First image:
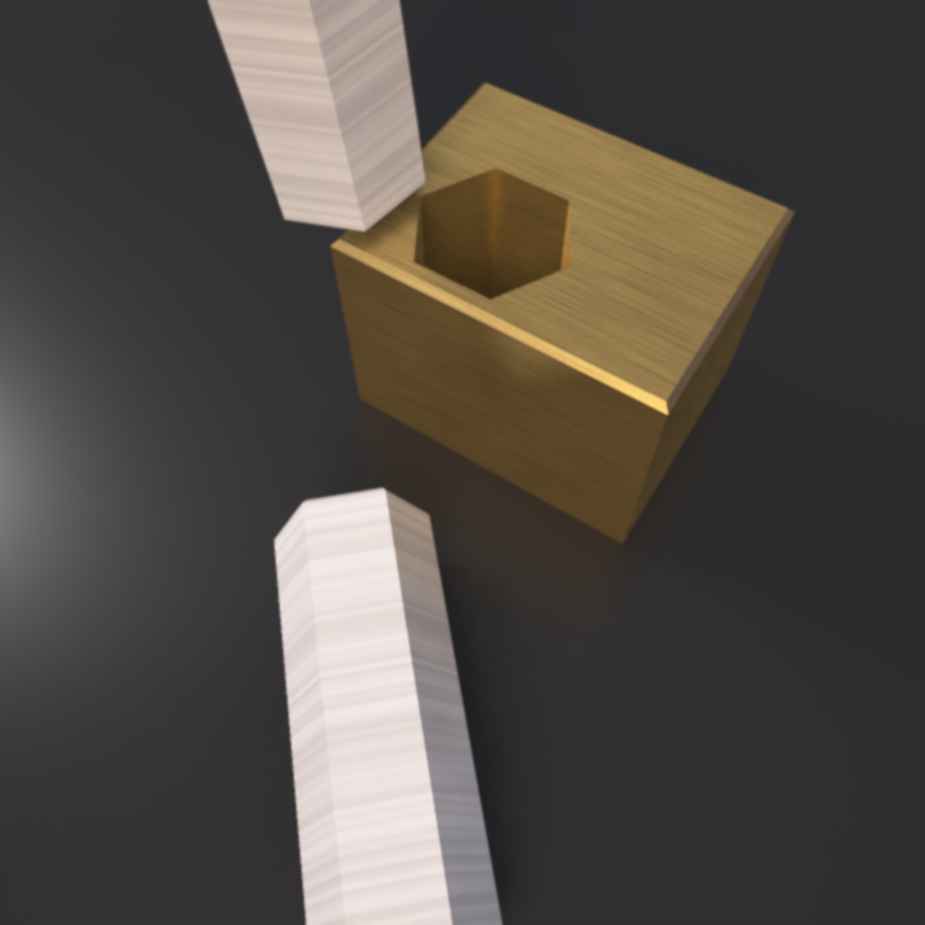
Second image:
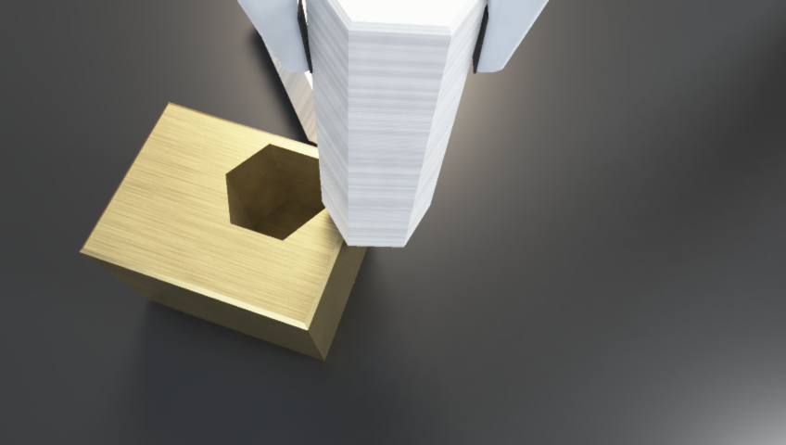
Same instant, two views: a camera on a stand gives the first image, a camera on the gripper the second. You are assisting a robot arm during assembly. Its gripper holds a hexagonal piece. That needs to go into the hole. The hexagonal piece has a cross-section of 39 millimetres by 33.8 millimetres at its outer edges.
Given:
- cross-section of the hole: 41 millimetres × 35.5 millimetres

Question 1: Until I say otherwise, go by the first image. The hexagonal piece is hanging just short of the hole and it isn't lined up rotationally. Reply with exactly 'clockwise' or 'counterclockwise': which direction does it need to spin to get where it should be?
clockwise

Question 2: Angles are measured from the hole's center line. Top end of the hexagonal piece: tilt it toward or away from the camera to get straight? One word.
away

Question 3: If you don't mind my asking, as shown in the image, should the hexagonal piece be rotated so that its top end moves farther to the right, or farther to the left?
Its top end should move 3.6° farther to the right.

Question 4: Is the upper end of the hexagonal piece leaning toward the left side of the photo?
Yes

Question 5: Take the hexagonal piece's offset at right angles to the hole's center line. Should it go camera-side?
Yes.

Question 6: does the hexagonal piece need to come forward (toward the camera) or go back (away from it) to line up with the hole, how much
forward, 18.2 mm

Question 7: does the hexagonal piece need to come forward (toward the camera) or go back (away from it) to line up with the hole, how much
forward, 18.2 mm

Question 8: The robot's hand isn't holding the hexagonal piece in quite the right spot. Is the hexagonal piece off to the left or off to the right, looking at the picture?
It's off to the left.

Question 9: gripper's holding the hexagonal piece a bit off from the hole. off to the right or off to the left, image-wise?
to the left
